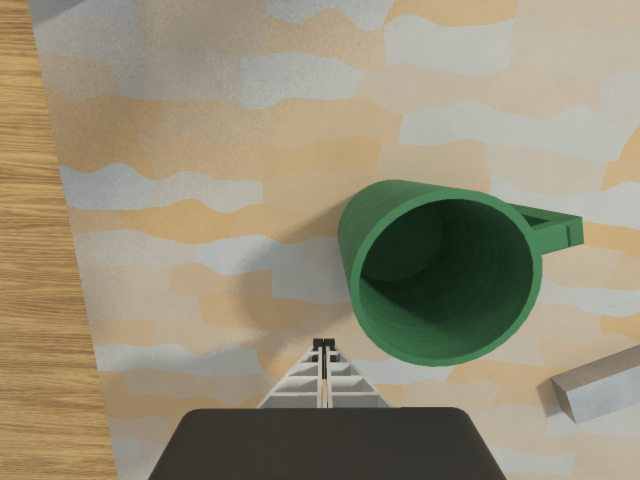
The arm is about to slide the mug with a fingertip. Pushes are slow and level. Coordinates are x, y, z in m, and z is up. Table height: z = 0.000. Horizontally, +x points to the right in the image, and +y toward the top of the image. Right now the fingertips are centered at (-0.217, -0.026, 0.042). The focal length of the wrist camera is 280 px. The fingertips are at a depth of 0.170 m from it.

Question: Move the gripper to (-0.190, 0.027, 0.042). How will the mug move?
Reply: It slides, and turns clockwise by about 10° (seen from above).

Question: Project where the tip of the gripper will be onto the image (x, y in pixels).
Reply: (371, 265)

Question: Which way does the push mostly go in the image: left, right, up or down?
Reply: up

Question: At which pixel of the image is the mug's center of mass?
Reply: (418, 246)

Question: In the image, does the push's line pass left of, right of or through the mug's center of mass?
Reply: Left of it

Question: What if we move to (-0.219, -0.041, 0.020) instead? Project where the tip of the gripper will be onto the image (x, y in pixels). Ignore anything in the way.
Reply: (320, 347)

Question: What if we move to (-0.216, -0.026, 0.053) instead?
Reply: (324, 359)
